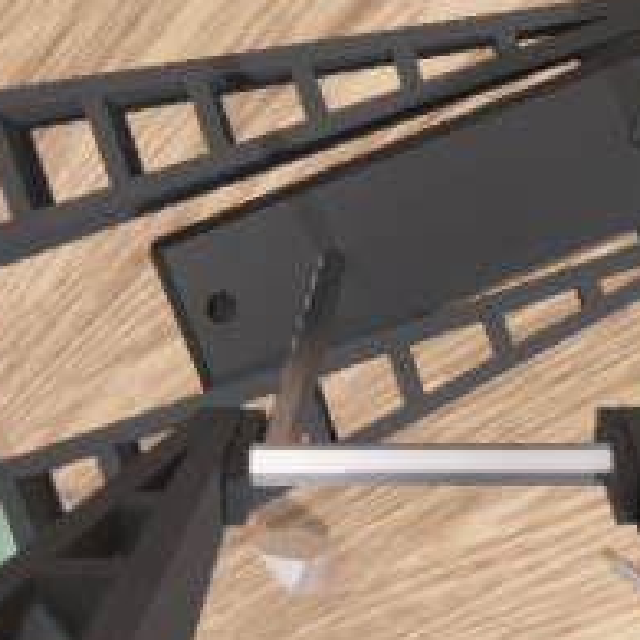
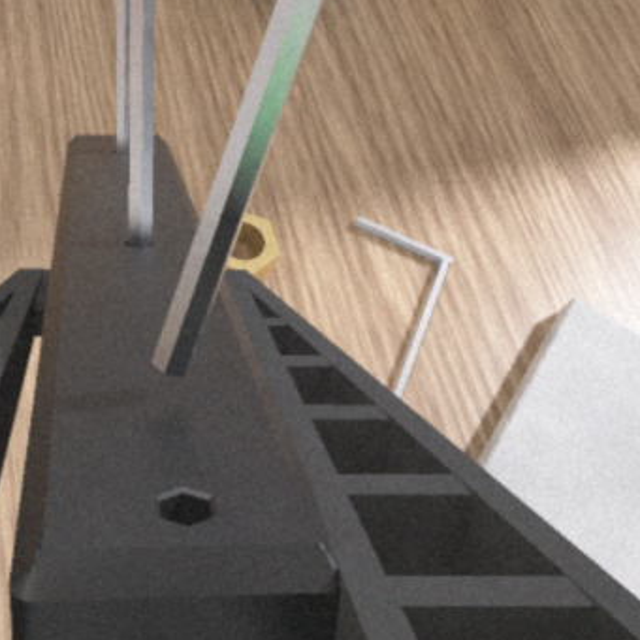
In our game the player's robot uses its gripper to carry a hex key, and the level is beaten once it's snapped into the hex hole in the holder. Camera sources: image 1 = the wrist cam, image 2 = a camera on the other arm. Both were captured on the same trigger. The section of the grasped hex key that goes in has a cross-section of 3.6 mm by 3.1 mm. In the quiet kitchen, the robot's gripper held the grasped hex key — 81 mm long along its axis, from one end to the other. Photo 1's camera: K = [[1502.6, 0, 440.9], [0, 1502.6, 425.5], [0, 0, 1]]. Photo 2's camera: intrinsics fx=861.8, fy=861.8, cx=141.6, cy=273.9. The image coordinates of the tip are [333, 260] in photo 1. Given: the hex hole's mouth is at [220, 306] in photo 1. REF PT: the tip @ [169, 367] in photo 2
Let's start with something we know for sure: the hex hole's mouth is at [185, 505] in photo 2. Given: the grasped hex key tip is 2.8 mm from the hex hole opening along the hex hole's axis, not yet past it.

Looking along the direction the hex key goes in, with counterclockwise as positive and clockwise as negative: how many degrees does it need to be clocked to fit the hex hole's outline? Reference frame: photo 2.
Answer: 22°

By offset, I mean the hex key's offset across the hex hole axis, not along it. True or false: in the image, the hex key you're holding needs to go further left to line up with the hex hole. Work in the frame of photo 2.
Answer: False

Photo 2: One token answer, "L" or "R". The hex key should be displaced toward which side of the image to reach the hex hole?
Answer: R

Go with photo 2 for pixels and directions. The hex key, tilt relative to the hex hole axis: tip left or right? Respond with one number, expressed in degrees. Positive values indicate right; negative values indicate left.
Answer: -17

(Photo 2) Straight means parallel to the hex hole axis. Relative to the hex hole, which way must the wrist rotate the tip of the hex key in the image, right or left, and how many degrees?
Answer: Right, 17 degrees

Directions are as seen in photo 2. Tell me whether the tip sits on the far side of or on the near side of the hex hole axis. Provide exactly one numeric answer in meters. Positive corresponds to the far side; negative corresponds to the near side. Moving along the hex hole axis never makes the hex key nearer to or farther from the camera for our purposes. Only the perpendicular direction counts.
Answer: 0.0168

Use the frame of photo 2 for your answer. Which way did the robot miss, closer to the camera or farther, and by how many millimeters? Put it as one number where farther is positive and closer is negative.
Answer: +16.8 mm

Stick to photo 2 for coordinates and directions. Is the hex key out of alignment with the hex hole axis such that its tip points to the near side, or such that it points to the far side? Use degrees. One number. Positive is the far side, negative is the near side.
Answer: 2

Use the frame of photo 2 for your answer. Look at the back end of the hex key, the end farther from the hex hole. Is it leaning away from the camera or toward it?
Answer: Toward it
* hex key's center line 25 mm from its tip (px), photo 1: [320, 305]
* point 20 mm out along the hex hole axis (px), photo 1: [189, 300]
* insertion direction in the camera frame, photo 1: [0.04, -0.04, 1.00]
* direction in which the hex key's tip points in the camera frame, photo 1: [-0.01, -0.32, 0.95]
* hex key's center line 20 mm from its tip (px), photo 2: [244, 159]
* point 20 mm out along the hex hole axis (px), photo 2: [193, 241]
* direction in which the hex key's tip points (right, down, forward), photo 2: [-0.29, 0.88, 0.36]
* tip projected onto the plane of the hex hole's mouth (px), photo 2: [168, 395]
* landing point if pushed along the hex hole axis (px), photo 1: [335, 262]
